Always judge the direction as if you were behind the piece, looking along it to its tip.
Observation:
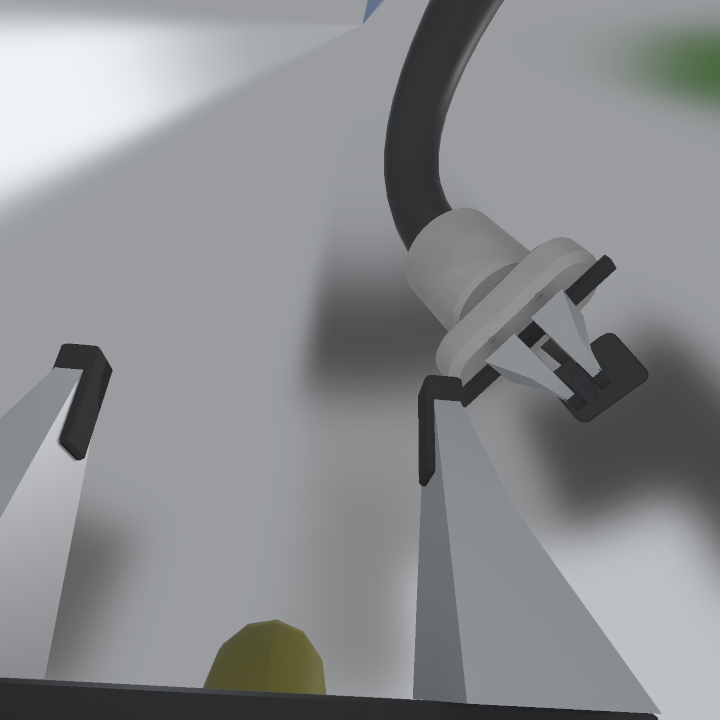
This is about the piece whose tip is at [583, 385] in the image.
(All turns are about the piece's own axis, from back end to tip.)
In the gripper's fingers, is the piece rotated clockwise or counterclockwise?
counterclockwise
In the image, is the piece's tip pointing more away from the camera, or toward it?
toward
